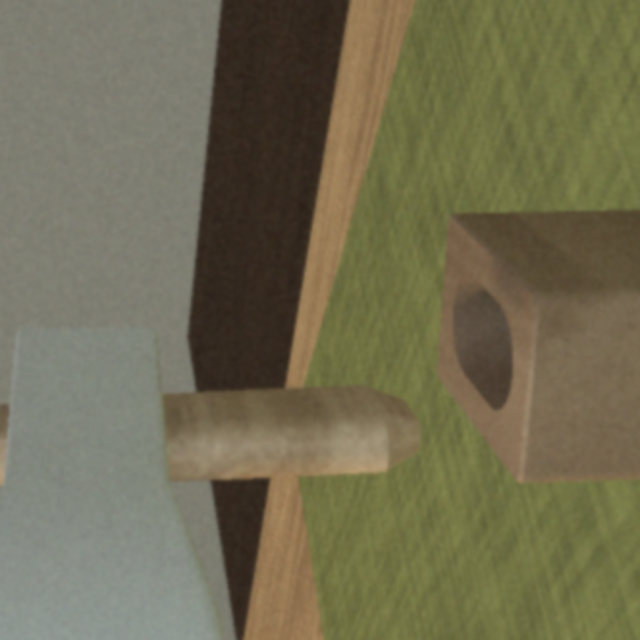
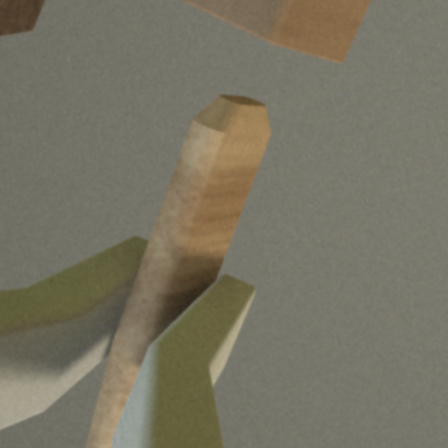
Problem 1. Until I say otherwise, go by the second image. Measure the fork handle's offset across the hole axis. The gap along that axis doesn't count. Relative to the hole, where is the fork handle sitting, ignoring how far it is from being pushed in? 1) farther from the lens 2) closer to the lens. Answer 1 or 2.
2
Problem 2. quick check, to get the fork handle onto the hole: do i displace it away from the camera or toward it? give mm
away from the camera, 9.5 mm
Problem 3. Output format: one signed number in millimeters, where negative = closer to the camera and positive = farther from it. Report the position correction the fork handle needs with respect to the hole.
9.5
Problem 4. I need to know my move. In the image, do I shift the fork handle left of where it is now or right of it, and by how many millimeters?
Left of it, 3.0 mm
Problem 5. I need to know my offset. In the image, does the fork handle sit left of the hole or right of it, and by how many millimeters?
Right of it, 3.0 mm
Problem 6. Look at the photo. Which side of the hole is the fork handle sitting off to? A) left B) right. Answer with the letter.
B
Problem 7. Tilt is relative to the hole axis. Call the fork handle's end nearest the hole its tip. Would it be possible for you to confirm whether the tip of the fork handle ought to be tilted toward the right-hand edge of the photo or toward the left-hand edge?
It ought to be tilted toward the right-hand edge.
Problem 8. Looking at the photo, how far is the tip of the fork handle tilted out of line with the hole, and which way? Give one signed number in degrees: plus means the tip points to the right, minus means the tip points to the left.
-3°
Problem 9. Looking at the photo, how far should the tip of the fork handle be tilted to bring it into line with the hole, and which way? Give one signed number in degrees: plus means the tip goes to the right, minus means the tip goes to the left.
3°
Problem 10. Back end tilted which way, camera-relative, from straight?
Away from the camera.
